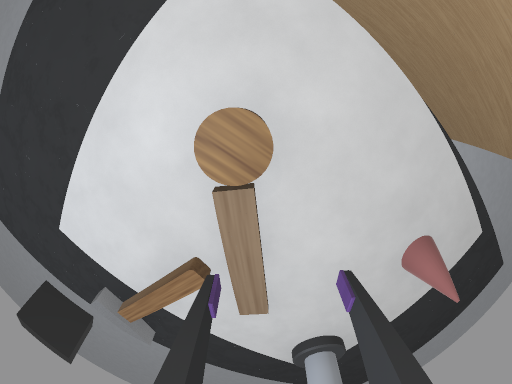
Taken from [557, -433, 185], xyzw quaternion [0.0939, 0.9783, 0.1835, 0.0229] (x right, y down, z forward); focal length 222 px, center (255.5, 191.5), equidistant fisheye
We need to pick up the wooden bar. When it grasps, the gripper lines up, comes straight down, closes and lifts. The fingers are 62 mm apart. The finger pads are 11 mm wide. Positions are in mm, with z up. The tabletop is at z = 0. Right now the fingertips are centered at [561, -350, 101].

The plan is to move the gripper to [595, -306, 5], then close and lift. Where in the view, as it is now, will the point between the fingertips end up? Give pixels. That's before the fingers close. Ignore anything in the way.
[244, 249]

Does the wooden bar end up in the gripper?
Yes.

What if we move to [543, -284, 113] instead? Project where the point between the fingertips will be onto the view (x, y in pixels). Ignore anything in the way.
[319, 352]

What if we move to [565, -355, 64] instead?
[267, 236]
